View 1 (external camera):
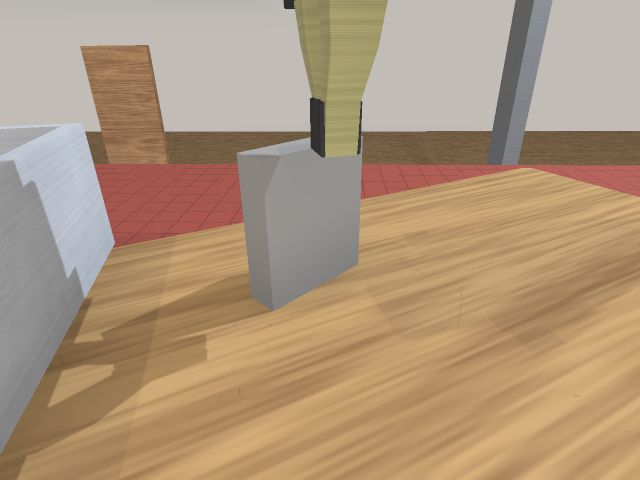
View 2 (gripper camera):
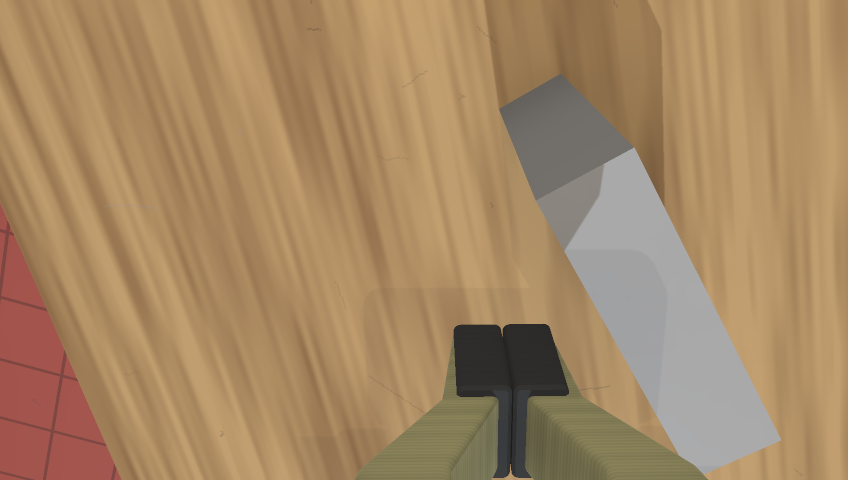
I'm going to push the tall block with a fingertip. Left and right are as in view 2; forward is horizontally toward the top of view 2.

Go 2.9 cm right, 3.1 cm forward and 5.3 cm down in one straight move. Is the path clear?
No.
